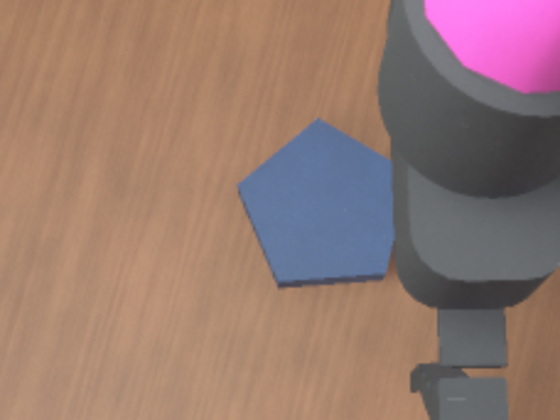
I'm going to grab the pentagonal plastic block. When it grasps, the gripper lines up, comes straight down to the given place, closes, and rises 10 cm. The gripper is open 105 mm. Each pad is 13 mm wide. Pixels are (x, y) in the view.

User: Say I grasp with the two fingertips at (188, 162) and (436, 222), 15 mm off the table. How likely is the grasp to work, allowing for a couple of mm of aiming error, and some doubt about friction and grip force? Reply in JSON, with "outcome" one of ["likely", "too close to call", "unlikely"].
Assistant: {"outcome": "too close to call"}
